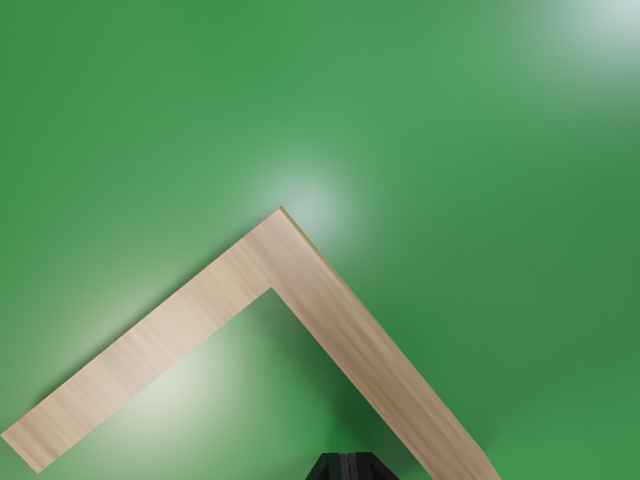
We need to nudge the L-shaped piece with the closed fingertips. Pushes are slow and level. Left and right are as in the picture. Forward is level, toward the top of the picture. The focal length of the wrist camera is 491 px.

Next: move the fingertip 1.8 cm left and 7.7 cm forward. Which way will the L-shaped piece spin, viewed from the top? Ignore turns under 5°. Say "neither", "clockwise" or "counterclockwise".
counterclockwise
